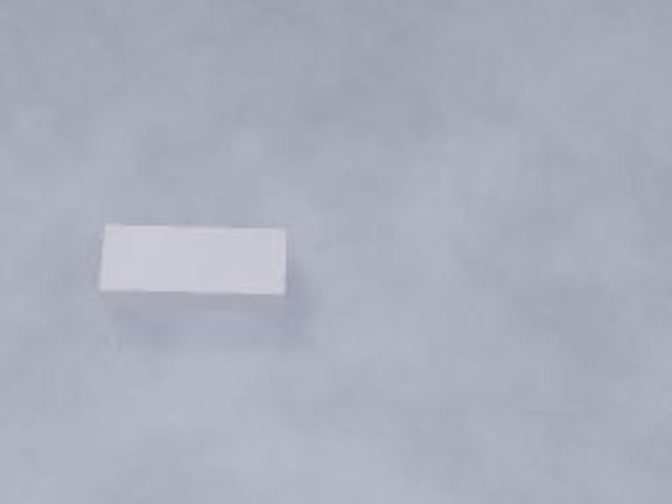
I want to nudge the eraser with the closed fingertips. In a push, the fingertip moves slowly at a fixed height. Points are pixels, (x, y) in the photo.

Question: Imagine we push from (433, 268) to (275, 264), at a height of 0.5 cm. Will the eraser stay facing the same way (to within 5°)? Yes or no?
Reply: Yes
